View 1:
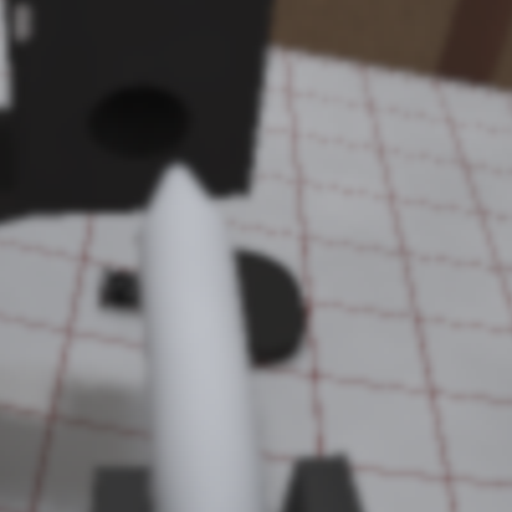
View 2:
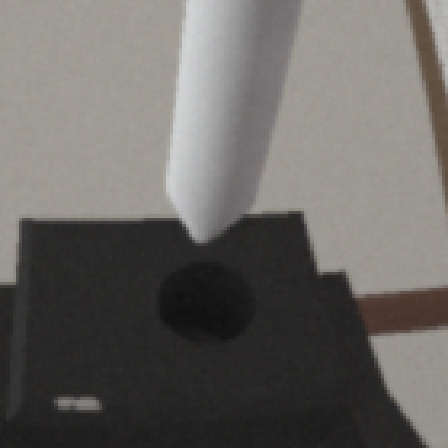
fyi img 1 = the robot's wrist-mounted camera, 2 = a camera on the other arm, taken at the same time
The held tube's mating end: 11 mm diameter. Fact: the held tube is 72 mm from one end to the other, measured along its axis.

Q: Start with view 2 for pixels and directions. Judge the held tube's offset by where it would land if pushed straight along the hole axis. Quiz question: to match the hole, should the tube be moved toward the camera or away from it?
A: Toward it

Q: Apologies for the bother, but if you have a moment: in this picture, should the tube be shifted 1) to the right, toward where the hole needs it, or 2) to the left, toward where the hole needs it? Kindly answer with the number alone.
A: 1

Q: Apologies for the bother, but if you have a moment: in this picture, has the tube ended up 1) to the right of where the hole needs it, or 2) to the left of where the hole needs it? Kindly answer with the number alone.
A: 2

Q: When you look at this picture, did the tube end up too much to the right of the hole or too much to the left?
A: left
